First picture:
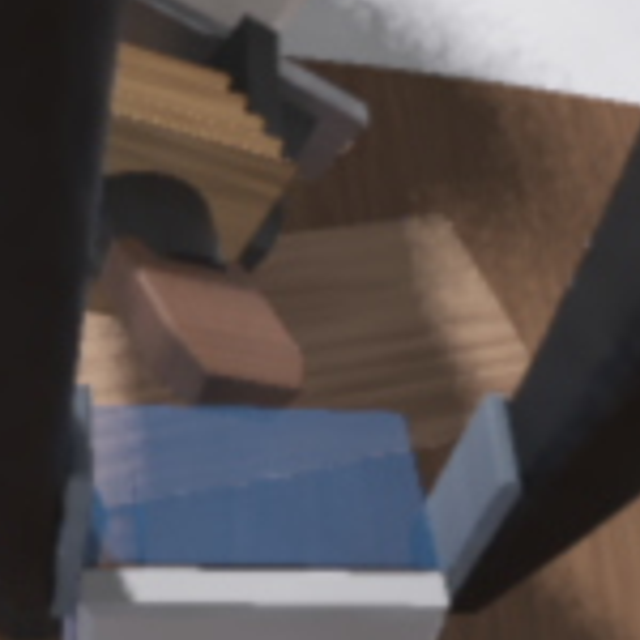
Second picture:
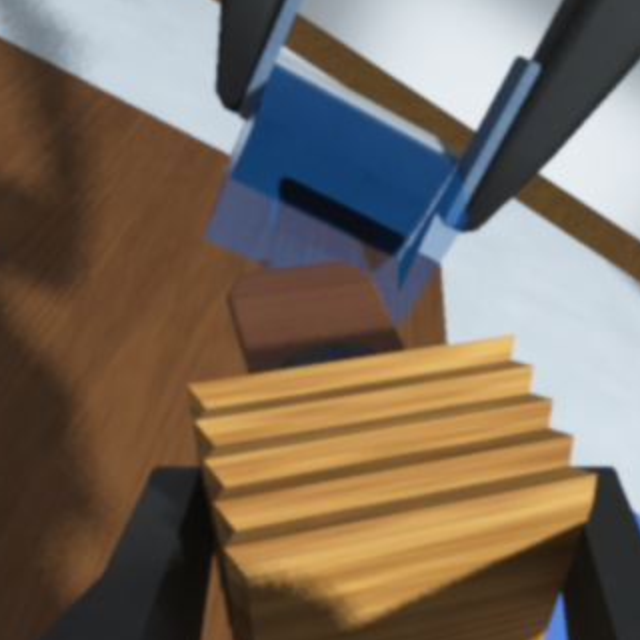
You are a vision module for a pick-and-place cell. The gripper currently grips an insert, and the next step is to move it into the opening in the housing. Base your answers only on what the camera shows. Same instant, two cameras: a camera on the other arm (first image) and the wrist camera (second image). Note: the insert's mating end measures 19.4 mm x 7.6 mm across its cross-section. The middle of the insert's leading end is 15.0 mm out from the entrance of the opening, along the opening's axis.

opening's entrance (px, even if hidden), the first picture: [225, 482]
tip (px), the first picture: [245, 399]
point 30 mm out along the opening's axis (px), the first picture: [196, 294]
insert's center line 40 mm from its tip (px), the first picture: [109, 184]
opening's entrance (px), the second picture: [334, 229]
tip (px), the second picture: [293, 283]
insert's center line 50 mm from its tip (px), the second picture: [402, 581]
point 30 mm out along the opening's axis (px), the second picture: [321, 347]
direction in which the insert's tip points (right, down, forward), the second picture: [-0.29, -0.74, 0.61]
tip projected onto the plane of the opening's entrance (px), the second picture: [301, 229]
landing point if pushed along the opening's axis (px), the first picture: [261, 498]
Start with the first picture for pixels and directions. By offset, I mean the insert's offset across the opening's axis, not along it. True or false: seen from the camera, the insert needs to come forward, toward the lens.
True
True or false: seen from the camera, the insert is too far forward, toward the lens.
False
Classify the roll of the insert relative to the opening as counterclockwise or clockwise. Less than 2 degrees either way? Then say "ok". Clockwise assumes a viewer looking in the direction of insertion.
counterclockwise
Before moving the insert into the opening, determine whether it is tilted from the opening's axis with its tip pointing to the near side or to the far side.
far side
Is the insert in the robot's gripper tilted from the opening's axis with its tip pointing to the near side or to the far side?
far side
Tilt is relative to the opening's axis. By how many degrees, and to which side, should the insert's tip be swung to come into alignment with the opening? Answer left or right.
17 degrees, left
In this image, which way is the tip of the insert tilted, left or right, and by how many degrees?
Right, 17 degrees
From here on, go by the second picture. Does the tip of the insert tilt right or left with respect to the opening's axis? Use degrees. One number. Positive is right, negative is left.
-18
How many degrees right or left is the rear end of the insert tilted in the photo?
18° right.
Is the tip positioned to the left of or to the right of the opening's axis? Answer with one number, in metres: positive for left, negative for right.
+0.005
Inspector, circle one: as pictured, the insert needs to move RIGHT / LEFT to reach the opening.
Right
